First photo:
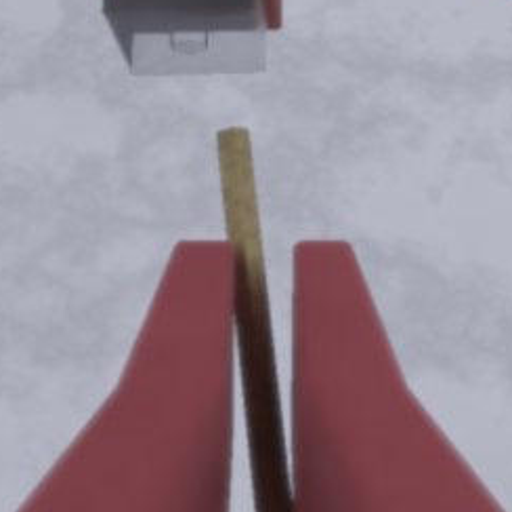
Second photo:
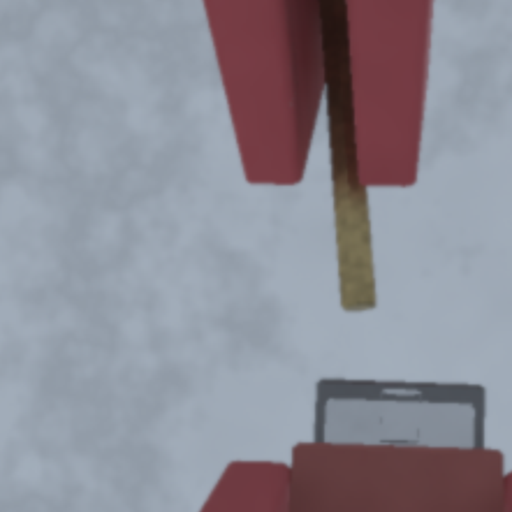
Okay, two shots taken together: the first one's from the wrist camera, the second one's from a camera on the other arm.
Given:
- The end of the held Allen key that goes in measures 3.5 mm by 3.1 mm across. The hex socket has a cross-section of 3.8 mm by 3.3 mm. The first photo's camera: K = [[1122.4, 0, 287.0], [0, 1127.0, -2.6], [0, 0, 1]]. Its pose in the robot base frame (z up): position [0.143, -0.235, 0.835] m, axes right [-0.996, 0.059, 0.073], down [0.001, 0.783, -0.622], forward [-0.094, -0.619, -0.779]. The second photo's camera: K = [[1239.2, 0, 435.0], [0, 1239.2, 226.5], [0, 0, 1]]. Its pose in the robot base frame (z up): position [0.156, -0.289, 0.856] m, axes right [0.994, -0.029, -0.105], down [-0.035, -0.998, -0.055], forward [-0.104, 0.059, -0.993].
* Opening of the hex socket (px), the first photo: (188, 47)
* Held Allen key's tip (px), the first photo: (232, 132)
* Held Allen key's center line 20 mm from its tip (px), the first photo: (256, 356)
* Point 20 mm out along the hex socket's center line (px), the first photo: (179, 261)
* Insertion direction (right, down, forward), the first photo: [0.00, -0.89, 0.45]
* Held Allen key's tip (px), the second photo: (359, 308)
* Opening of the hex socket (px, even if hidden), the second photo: (401, 392)
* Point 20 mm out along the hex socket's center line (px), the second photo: (409, 169)
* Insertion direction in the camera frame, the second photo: [-0.03, 0.97, -0.26]
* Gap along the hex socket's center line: 7.6 mm
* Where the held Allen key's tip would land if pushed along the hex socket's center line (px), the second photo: (354, 393)
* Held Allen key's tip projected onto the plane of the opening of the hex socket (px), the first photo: (234, 56)
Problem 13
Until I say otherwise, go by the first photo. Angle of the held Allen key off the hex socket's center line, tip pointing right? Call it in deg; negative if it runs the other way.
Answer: -7
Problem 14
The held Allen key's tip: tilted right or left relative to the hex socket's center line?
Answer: Left
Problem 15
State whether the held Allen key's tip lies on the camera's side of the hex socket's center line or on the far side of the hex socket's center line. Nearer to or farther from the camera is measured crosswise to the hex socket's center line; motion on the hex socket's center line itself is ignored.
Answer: Far side
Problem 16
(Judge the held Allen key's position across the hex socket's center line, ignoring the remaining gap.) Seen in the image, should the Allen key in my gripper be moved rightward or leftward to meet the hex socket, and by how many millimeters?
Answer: Leftward, 4.3 mm
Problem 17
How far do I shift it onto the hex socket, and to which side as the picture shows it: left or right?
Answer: 4.3 mm to the left
